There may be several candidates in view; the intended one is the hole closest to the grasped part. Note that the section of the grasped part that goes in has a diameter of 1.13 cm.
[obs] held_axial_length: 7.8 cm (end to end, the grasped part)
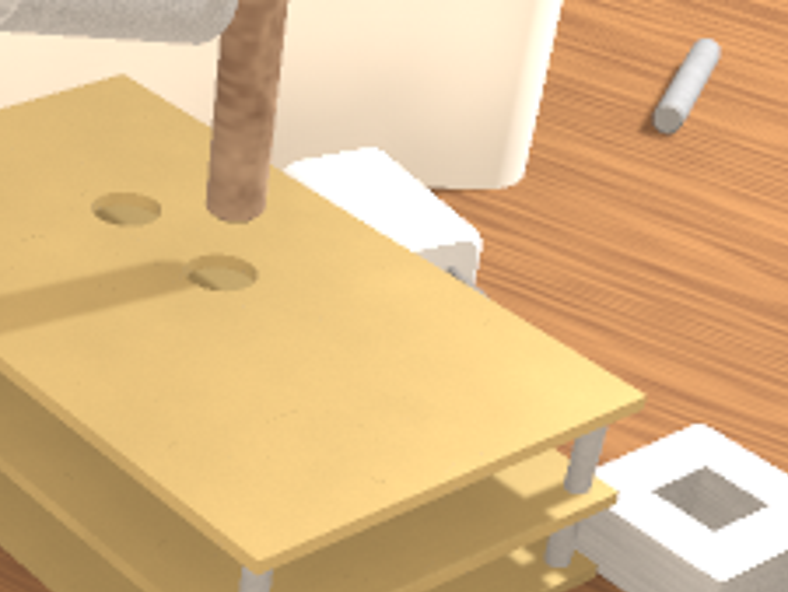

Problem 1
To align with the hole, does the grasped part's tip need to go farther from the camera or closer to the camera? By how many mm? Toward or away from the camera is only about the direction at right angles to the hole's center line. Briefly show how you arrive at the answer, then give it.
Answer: Lower end at (235, 210), hole at (220, 272)
Gap along the axis ≈ 11.0 mm
Pushed straight in, it lands at (228, 262)
Its miss has a component of 10.5 px farther from the camera
Scale that way ≈ 2.6 px/mm
Offset = 10.5 / 2.6 = 4.0 mm
Answer: closer, 4.0 mm
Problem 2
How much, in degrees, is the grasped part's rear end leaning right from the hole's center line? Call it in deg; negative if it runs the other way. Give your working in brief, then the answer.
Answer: Lower end at (235, 210)
30 mm back along its center line: (250, 57)
If it were straight, that would be at (253, 53)
The difference has a component of 2.8 px left
At about 5.64 px/mm, that's 2.8 / 5.64 = 0.5 mm
Its rear end leans asin(0.5 / 30) = 1° that way, so its lower end points right
Answer: -1
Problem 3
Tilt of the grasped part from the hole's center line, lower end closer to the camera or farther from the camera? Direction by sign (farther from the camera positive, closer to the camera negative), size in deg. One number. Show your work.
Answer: If it were straight, the grasped part would be seen about 63° from end-on
It's seen about 60° from end-on
Its rear end leans 63 - 60 = 3° closer to the camera, so its lower end points farther from the camera
Answer: +3
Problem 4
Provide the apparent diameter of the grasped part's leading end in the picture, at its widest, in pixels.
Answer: 49 px
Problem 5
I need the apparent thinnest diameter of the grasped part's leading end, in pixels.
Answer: 26 px
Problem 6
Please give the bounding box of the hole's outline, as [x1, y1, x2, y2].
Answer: [183, 254, 257, 291]
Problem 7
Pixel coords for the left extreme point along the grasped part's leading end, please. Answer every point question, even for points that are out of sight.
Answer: (210, 208)
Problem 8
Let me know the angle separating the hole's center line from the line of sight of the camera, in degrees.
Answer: 61 degrees
